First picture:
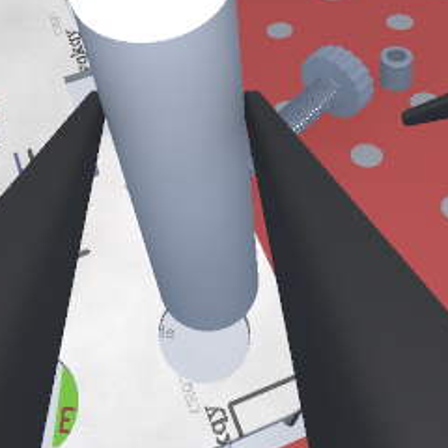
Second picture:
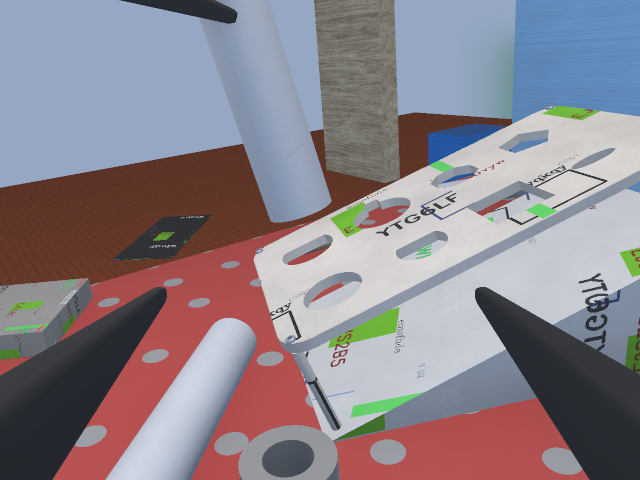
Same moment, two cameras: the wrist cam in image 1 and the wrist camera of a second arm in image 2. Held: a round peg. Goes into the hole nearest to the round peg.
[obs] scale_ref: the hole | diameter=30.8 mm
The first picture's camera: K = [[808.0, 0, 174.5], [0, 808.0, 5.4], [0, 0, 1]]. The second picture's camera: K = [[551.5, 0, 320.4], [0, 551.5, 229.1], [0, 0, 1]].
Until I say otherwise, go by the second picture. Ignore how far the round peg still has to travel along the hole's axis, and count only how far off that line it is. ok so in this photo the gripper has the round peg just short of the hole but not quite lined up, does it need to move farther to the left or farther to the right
farther to the left
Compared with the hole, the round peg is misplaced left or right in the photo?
Right
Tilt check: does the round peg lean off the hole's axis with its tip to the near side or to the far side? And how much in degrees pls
5° to the near side
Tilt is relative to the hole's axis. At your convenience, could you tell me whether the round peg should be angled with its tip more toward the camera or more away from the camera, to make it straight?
Away
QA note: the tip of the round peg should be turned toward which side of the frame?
Right
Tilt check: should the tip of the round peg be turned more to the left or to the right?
right
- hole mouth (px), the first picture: (204, 333)
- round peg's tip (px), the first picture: (208, 280)
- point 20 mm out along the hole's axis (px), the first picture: (206, 315)
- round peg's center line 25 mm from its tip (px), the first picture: (201, 242)
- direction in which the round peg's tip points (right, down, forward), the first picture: [0.11, 0.67, 0.74]
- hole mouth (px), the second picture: (332, 290)
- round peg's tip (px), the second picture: (300, 209)
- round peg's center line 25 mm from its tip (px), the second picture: (283, 157)
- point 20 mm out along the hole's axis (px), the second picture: (316, 256)
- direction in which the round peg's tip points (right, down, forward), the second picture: [0.30, 0.91, 0.28]
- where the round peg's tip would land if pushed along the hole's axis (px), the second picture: (337, 288)
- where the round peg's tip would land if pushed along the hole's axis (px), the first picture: (204, 324)
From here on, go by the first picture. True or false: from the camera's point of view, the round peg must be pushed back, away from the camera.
False
